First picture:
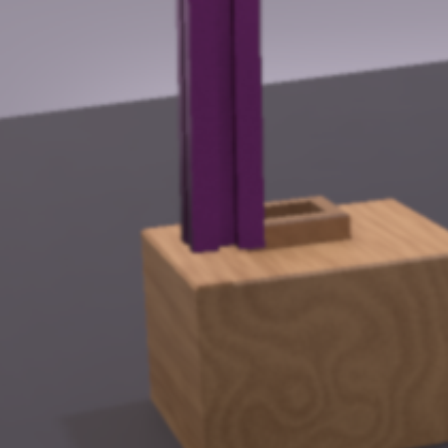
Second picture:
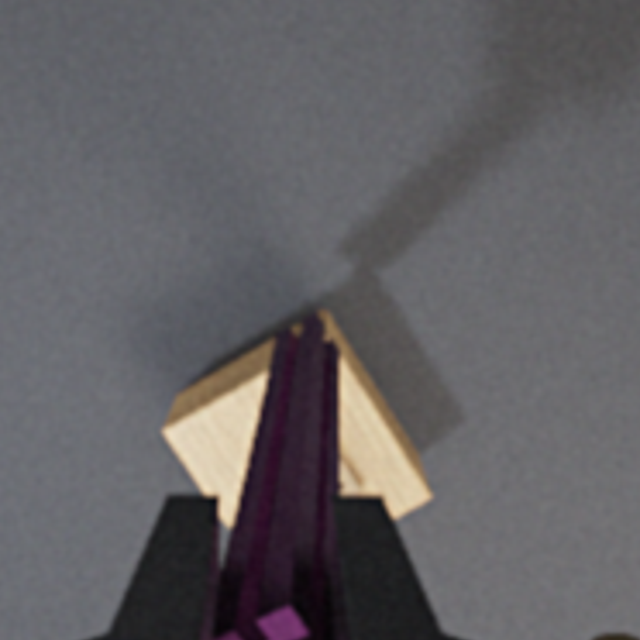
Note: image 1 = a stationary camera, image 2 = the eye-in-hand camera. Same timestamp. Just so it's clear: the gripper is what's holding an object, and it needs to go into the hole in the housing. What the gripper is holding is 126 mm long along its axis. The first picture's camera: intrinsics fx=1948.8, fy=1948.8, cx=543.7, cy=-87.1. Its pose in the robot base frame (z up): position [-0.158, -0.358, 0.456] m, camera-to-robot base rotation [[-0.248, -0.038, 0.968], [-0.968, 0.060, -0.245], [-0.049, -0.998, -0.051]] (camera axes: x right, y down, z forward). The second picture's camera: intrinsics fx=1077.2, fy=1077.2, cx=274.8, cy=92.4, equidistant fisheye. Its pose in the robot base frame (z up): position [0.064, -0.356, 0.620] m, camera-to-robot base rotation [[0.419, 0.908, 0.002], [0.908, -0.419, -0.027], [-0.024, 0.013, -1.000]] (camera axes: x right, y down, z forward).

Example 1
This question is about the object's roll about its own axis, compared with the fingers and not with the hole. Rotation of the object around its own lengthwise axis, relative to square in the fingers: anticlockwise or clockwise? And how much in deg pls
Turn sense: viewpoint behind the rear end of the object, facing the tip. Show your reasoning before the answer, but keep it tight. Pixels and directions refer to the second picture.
Across its tip, its midline runs from (288, 354) to (329, 331)
Square in the fingers, that would run from (284, 342) to (332, 343)
So it's rolled about 31° anticlockwise
Final answer: Anticlockwise, 31 degrees
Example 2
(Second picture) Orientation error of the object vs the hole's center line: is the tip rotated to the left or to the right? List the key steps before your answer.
Tip at (308, 342)
50 mm back along its center line: (299, 420)
If it were straight, that would be at (310, 415)
The difference has a component of 10.5 px to the left
At about 6.04 px/mm, that's 10.5 / 6.04 = 1.7 mm
Its rear end leans asin(1.7 / 50) = 2° that way, so its tip points to the right
Final answer: Right
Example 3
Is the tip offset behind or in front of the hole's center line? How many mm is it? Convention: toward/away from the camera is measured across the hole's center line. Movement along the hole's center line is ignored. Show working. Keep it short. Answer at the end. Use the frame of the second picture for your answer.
The second picture: tip at (308, 342), hole at (313, 481)
The first picture: tip at (222, 244), hole at (286, 210)
Let g be the gap along the axis, d the offset away from the second picture's camera, and s the offset to the right in the second picture
s ≈ -0.2 mm
In the second picture it looks -29.3 mm out along the axis: 0.36 g + 0.93 d = -29.3
In the first picture it looks -4.0 mm out along the axis: 0.98 g + 0.18 d + 0.06 s = -4.0
Solving: g = 1.8 mm, d = -32.2 mm
Final answer: In front, 32.2 mm
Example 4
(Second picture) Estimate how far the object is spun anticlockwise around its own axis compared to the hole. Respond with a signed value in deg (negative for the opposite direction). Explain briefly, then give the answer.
Across its tip, its midline runs from (288, 354) to (329, 331)
Matched to the hole, that would run from (288, 354) to (328, 331)
So it's rolled about 1° clockwise
Final answer: -1
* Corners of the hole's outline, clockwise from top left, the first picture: (245, 208), (310, 200), (327, 211), (260, 220)
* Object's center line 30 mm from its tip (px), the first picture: (218, 30)
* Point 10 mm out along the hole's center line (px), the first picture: (282, 146)
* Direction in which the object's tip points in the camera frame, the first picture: [0.01, 1.00, 0.04]
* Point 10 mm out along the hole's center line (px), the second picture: (313, 498)
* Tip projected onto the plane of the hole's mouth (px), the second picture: (308, 340)
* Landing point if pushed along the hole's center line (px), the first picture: (223, 257)
